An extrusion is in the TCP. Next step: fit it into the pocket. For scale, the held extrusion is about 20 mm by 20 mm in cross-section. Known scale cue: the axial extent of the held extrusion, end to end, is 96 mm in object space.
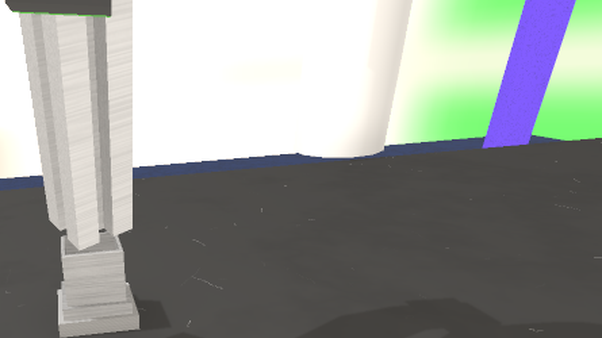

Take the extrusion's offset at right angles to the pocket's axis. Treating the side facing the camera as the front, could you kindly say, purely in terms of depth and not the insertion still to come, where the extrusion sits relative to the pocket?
In front of it
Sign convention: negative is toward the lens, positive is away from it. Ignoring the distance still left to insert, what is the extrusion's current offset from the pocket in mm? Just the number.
-24.8
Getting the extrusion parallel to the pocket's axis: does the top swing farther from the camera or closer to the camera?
farther
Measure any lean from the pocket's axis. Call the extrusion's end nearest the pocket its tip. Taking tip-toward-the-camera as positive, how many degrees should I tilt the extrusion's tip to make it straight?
17.6 degrees
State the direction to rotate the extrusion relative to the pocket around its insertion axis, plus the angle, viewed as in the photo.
clockwise, 26.1°
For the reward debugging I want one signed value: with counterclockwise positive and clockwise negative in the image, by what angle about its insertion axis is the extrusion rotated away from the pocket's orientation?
26.1°
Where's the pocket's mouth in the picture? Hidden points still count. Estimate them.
(90, 242)
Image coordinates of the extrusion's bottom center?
(90, 224)
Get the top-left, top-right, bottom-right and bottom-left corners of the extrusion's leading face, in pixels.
(49, 220), (99, 200), (132, 228), (79, 250)
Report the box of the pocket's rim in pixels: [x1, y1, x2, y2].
[63, 232, 119, 254]
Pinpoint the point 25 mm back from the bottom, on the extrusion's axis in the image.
(84, 153)
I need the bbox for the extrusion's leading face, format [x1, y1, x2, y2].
[49, 200, 132, 250]
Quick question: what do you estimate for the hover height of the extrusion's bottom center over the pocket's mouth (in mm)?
15.3
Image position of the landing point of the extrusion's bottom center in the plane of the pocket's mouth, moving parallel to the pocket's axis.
(94, 267)
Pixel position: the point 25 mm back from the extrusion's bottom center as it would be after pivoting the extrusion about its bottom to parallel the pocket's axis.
(83, 145)
